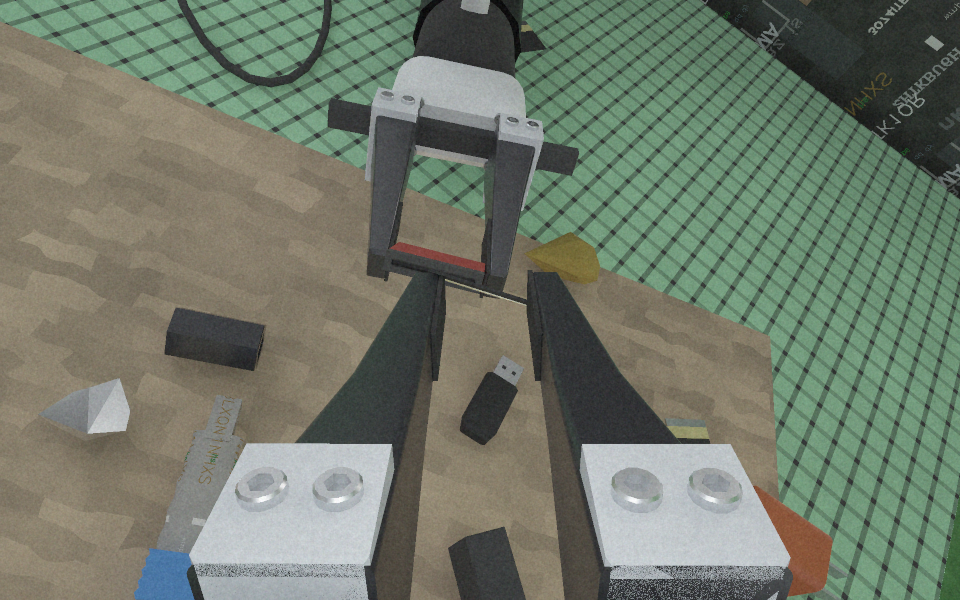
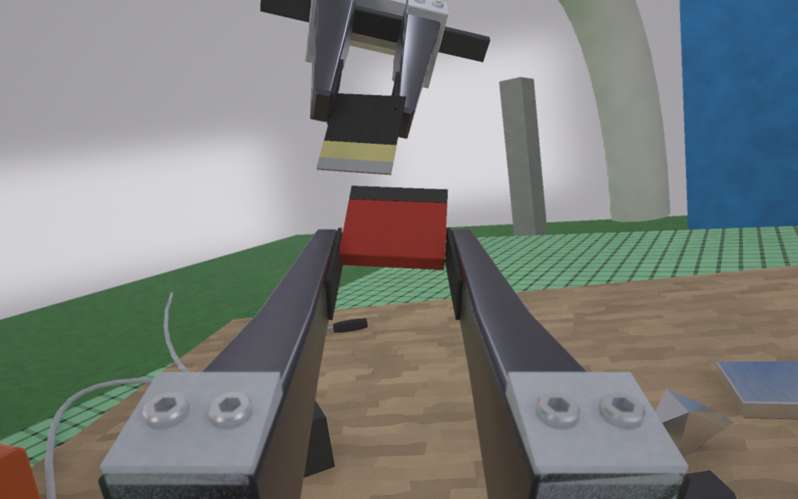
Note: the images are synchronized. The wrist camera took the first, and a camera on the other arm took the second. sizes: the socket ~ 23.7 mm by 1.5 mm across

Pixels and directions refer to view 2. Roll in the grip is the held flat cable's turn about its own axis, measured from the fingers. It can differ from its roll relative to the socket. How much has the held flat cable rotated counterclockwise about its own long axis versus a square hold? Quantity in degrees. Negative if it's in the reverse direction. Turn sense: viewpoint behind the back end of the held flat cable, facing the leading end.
-18
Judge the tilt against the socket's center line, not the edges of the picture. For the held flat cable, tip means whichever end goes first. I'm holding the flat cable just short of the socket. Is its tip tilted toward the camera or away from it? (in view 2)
Away from the camera.
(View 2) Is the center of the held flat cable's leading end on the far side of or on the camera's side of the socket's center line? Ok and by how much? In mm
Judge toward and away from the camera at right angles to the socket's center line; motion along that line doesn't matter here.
3 mm to the far side
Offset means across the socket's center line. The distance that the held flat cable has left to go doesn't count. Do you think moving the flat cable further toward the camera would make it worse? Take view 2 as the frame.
No
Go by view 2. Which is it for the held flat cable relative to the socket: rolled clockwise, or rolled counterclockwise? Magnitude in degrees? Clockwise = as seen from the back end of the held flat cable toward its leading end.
3° clockwise
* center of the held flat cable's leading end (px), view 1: (484, 291)
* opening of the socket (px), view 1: (433, 272)
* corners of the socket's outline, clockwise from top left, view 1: (392, 259), (475, 280), (474, 285), (390, 264)
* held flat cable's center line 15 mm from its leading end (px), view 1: (481, 288)
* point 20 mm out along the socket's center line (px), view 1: (425, 284)
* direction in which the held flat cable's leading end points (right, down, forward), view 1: [0.06, 0.02, 1.00]
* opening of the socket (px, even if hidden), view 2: (399, 193)
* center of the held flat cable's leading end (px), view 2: (353, 171)
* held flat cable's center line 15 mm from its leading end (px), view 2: (362, 130)
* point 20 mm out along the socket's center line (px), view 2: (405, 145)
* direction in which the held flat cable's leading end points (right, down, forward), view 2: [-0.17, 0.91, -0.37]
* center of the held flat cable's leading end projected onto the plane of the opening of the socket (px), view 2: (349, 192)
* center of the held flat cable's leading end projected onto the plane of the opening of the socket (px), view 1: (484, 286)
